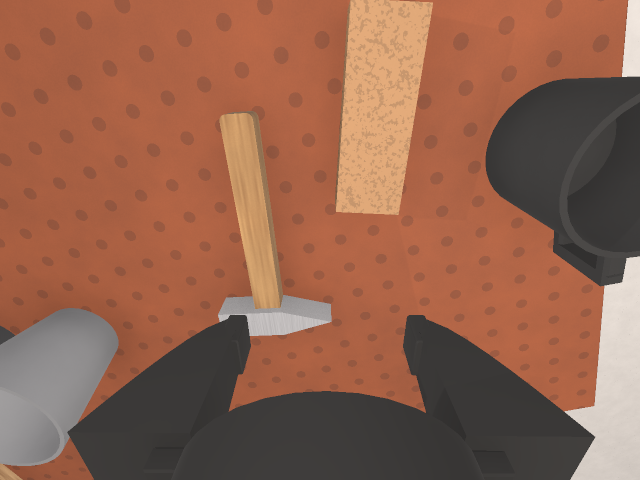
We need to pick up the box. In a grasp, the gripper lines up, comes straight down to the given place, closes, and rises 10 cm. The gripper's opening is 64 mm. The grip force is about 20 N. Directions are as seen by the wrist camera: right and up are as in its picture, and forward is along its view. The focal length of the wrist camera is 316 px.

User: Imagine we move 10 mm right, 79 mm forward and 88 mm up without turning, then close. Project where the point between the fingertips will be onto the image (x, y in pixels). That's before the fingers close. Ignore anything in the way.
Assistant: [339, 164]

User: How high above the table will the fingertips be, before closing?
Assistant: 13 mm

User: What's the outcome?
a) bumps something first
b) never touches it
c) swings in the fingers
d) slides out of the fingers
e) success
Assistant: a

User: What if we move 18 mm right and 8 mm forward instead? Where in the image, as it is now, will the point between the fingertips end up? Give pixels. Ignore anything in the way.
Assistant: [368, 326]

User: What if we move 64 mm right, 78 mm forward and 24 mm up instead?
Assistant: [421, 260]
